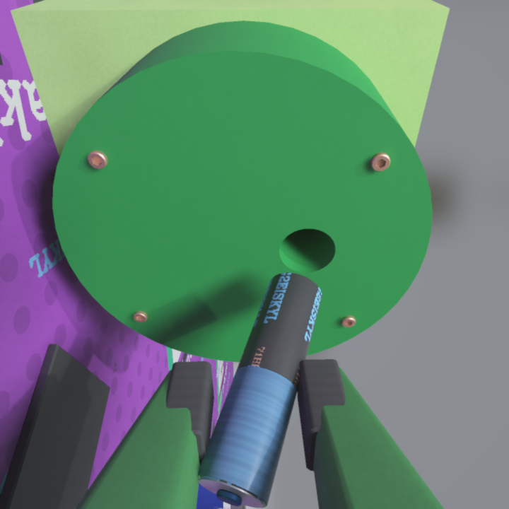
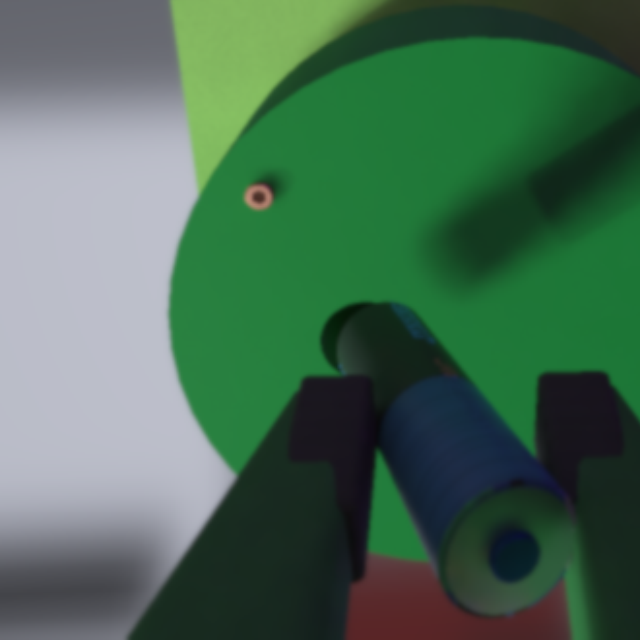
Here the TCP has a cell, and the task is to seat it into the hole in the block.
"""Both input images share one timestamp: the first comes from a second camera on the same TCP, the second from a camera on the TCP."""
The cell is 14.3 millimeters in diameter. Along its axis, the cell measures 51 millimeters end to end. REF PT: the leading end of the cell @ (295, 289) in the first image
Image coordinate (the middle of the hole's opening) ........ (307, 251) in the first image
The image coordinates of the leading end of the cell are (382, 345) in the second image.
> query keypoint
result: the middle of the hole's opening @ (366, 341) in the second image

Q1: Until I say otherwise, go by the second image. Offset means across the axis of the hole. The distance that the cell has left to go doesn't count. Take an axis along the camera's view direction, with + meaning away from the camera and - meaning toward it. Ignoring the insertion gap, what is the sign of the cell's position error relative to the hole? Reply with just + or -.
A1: -

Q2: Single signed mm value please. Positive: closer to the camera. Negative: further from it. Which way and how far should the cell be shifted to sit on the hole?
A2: -5.8

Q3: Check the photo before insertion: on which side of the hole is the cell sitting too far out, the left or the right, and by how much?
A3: The right, 2.7 mm

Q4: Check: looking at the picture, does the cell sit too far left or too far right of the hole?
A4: Too far right

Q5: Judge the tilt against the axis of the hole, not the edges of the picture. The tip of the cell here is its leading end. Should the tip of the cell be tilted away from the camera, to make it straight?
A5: No

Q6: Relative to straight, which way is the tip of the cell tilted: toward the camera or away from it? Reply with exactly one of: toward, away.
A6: away
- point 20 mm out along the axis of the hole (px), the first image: (312, 303)
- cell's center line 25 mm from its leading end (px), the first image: (268, 374)
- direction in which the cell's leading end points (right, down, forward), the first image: [0.31, -0.71, 0.63]
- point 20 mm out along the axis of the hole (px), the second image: (359, 419)
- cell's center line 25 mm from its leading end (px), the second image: (431, 422)
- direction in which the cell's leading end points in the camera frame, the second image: [-0.33, -0.17, 0.93]
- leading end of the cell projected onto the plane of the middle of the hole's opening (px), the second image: (384, 312)
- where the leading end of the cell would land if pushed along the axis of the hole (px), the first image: (294, 266)

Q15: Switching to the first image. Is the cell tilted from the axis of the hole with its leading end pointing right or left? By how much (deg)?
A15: 17° right

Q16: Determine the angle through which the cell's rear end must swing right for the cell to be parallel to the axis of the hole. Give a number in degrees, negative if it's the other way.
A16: 17
